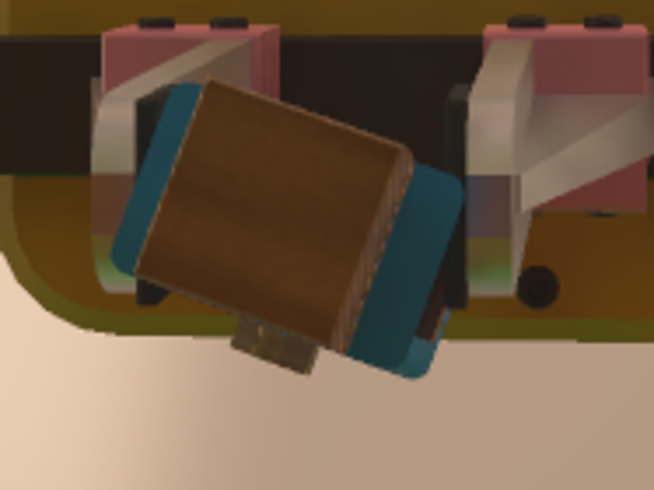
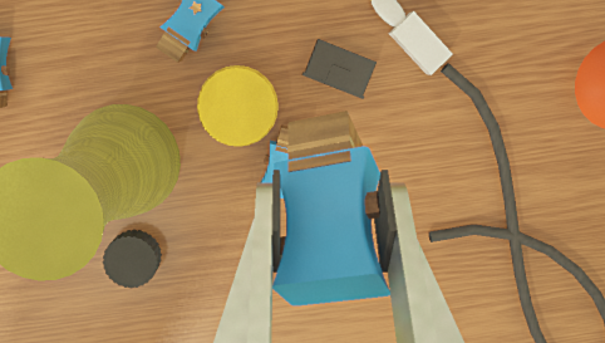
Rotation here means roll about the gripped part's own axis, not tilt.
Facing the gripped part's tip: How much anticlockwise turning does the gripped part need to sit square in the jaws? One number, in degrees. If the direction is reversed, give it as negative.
20
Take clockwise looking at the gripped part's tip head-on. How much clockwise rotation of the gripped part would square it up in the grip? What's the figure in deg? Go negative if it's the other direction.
-20
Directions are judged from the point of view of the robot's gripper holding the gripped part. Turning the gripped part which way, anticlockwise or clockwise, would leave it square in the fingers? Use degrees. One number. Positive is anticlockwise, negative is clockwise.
-20
